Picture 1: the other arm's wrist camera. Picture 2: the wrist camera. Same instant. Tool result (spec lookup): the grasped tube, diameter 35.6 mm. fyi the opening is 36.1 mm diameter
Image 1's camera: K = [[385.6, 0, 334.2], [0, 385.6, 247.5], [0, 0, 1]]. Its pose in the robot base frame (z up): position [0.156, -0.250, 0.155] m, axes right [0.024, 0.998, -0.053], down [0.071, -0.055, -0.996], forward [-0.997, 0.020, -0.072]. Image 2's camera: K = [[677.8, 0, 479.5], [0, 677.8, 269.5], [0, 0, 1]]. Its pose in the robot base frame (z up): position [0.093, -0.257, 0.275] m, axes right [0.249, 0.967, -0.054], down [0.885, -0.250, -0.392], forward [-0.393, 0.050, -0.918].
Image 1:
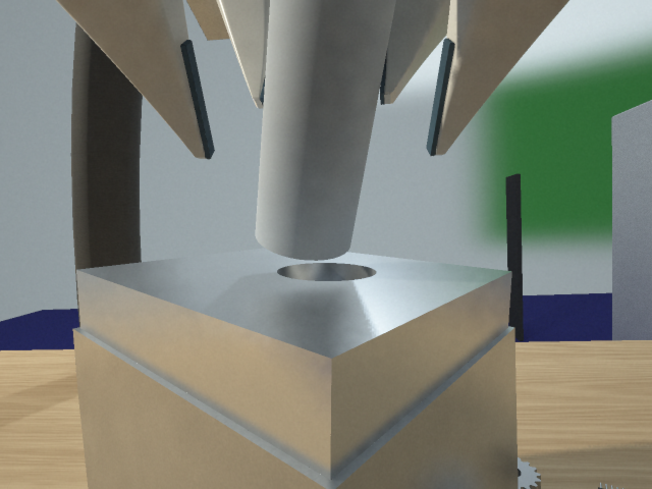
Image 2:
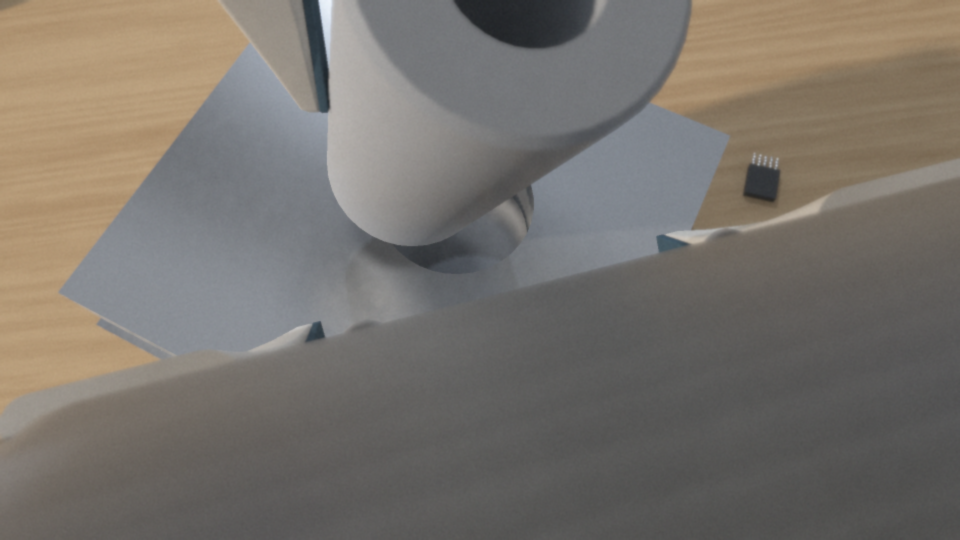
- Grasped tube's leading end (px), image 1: x=303, y=237
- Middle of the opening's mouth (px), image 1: x=326, y=270
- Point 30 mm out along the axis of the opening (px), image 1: x=327, y=187
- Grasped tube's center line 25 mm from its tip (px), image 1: x=311, y=172
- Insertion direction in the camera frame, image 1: [-0.01, 0.99, 0.12]
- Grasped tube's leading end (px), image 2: x=411, y=164
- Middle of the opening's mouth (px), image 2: x=456, y=201
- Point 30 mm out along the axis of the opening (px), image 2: x=454, y=129
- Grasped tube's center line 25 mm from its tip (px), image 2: x=428, y=133
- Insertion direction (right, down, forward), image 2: [-0.02, 0.36, 0.93]
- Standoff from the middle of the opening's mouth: 12 mm
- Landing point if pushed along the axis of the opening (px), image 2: x=414, y=189
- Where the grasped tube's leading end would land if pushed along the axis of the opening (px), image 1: x=303, y=268
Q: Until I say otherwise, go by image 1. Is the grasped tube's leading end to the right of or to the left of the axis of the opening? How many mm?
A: 9 mm left
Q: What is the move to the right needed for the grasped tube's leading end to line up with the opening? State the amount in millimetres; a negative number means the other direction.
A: 9
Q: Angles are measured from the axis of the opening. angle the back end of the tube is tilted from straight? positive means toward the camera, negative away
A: +19°
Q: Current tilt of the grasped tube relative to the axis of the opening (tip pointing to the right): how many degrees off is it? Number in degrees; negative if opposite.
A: -7
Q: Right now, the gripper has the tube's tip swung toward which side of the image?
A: Left
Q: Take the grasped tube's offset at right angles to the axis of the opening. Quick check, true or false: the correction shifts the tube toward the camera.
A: True
